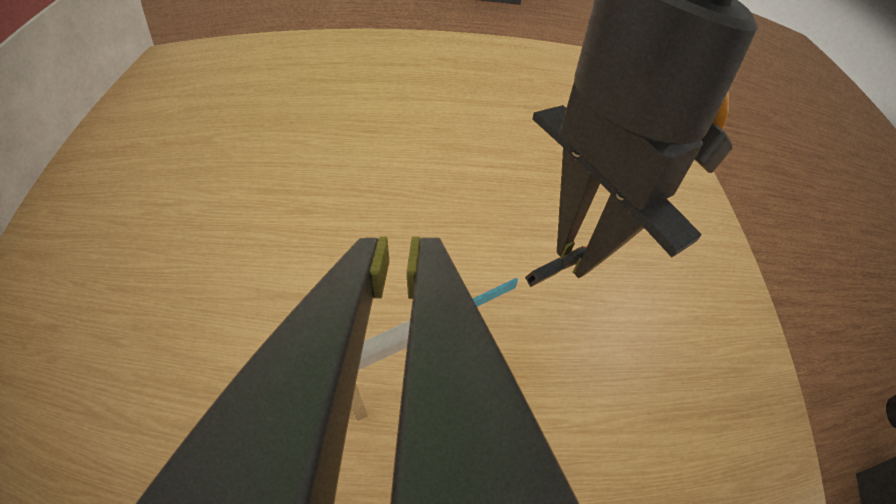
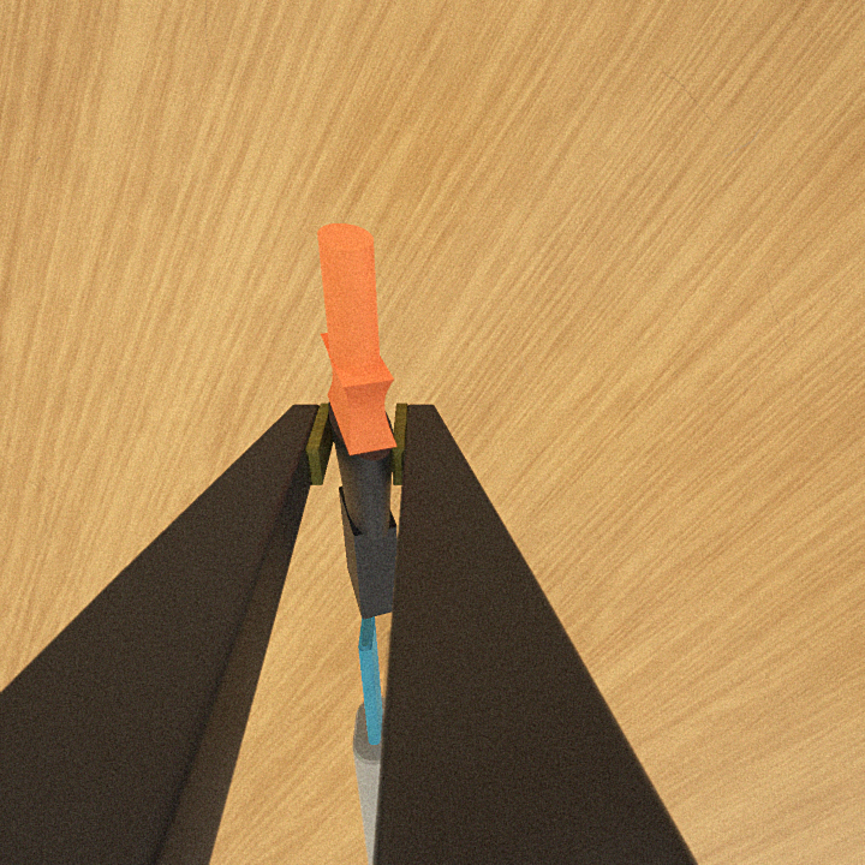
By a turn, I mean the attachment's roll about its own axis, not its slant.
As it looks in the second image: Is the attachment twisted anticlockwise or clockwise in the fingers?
anticlockwise
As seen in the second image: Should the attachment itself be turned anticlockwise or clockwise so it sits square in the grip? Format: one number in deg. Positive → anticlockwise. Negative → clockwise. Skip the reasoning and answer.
-18
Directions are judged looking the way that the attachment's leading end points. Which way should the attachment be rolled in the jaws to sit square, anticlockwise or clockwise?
clockwise
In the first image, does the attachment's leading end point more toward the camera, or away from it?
toward
